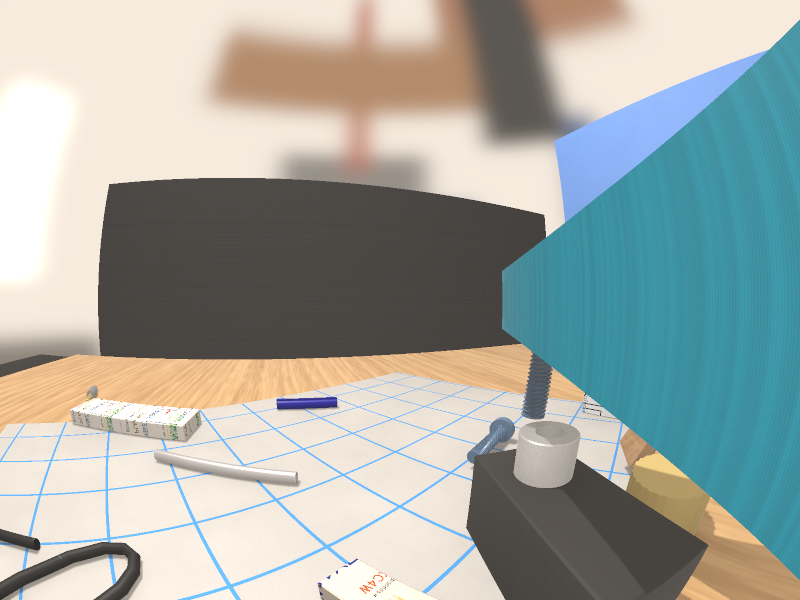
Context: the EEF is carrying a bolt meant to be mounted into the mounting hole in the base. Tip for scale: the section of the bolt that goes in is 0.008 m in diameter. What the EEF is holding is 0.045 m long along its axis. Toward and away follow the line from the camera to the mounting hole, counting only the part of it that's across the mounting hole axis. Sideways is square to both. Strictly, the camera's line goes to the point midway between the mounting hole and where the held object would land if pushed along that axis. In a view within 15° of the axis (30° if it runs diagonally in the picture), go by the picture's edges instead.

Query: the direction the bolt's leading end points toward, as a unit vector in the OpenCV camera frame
[-0.12, 0.99, -0.04]

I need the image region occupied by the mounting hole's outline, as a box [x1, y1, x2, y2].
[535, 426, 564, 438]

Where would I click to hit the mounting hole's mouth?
x=550, y=431

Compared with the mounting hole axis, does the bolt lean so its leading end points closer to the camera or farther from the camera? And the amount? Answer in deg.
Closer, 5.0°

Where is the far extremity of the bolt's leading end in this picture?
x=533, y=412

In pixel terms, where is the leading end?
x=532, y=416

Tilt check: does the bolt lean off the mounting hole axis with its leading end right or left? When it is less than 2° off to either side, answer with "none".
Left

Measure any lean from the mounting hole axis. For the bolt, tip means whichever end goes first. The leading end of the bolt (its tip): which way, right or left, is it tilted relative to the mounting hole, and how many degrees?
Left, 5.0°

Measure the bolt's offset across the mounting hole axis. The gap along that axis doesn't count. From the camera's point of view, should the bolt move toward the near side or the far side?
Toward the near side.
